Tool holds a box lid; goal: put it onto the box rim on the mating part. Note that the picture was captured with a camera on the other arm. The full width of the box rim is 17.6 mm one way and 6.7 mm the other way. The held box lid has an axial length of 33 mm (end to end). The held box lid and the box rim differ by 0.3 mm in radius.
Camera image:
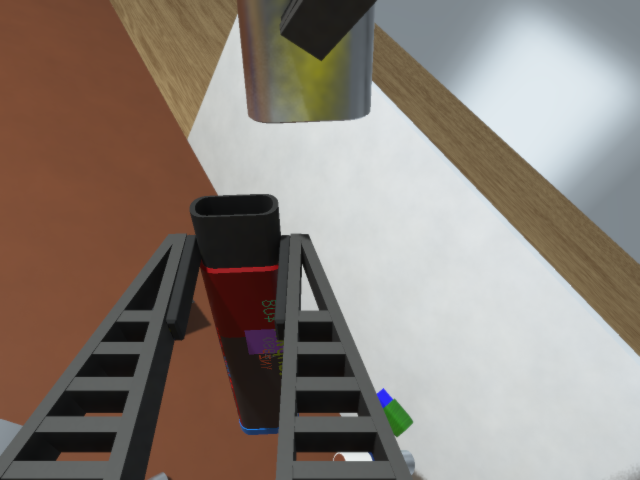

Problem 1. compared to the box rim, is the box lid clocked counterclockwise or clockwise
counterclockwise
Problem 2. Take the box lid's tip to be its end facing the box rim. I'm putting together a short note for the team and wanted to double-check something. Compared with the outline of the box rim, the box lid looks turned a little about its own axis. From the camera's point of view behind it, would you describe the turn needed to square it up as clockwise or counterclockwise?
Clockwise
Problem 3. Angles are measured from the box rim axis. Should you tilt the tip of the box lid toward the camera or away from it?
away
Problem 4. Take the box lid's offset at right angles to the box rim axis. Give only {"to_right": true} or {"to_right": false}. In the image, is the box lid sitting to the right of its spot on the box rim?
{"to_right": true}
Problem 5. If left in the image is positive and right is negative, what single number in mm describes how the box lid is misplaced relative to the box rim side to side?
-15.4 mm
